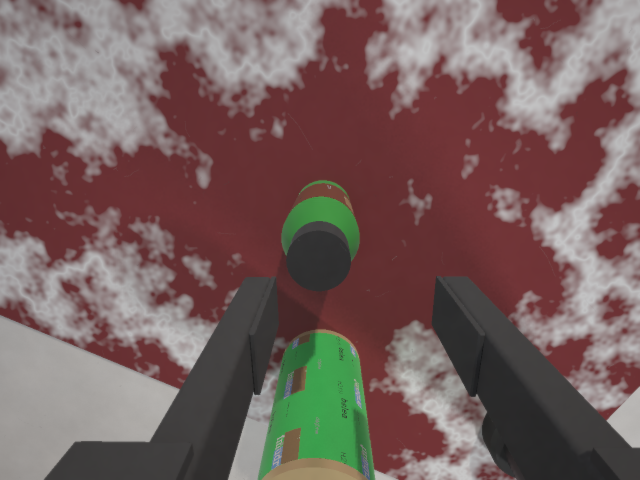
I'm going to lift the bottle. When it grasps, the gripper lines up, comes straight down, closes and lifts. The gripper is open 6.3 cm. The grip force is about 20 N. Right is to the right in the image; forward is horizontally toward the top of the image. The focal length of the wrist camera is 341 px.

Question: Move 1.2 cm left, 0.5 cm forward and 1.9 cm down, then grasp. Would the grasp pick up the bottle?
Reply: Yes
